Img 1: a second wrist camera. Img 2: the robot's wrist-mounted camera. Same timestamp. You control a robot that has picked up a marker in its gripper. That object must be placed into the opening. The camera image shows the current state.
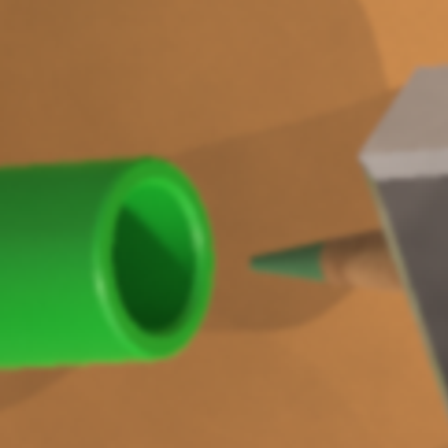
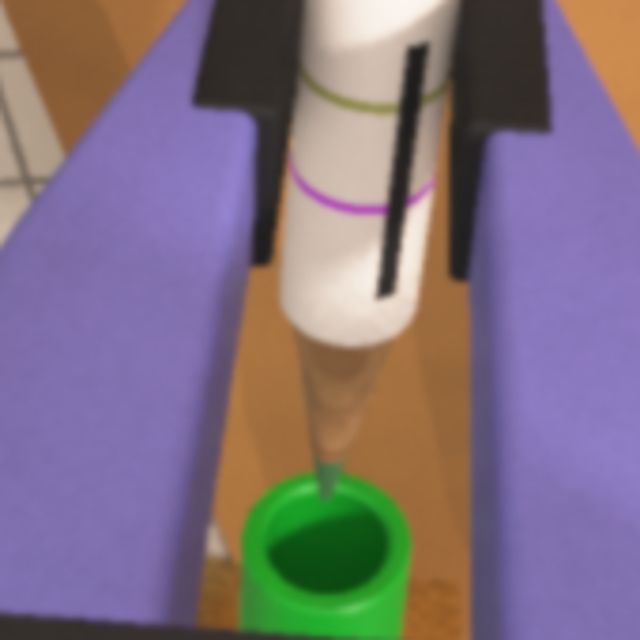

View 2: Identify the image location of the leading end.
[325, 494]

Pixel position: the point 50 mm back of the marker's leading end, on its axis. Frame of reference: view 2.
[366, 132]

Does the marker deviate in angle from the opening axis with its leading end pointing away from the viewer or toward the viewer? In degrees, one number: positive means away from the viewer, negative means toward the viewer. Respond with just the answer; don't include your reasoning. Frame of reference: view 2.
0

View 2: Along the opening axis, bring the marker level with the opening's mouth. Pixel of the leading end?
[321, 556]

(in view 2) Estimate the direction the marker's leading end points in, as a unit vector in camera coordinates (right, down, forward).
[-0.09, 0.84, 0.54]

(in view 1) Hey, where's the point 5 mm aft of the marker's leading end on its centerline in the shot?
[305, 261]

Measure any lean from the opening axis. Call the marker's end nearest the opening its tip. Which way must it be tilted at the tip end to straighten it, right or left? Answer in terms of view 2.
right

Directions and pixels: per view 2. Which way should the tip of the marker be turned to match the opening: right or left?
Right

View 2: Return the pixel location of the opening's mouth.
[326, 537]

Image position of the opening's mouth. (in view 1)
[160, 257]

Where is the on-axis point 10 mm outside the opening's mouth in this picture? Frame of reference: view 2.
[331, 477]

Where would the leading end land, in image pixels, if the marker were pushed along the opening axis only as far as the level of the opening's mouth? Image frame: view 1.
[146, 269]

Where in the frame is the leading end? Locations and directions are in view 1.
[252, 263]

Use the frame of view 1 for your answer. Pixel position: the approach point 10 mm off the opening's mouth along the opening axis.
[262, 251]

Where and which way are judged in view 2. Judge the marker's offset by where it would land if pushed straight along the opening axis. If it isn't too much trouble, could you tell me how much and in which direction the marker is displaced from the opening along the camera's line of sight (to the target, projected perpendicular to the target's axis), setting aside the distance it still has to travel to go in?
2.6 mm toward the camera

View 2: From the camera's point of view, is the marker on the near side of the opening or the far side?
The near side.
